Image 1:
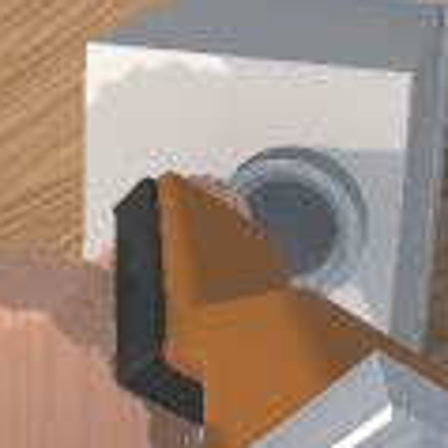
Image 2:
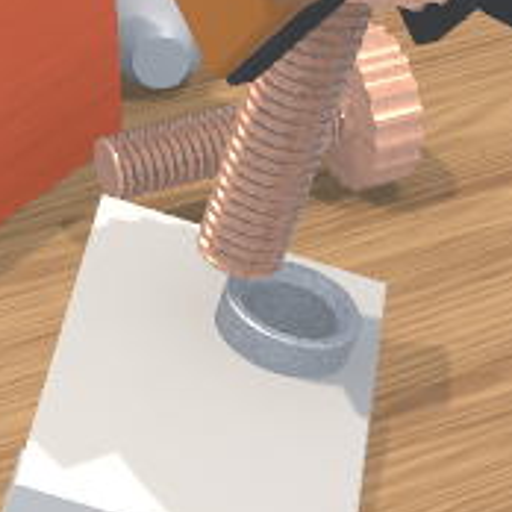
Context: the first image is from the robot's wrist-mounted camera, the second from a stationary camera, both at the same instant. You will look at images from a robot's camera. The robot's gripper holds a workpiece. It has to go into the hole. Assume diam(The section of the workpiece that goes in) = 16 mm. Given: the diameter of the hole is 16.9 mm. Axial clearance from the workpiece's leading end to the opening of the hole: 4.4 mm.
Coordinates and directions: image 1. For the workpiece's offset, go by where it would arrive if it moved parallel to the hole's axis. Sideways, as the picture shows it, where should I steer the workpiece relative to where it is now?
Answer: Further right
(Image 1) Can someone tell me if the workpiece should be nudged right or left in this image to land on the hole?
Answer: It should be nudged right.
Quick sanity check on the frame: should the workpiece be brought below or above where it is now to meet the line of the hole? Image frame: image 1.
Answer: Below
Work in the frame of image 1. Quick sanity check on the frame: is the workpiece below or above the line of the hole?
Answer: Above
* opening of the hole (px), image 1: (283, 234)
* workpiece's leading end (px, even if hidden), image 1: (205, 220)
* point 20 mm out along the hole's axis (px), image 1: (251, 283)
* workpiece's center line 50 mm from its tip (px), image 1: (82, 362)
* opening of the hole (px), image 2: (294, 301)
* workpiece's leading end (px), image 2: (238, 253)
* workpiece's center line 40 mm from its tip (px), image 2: (306, 57)
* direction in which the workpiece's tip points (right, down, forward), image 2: [-0.30, 0.72, 0.62]
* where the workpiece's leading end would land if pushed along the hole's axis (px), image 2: (231, 274)
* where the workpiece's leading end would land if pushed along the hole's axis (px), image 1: (213, 210)
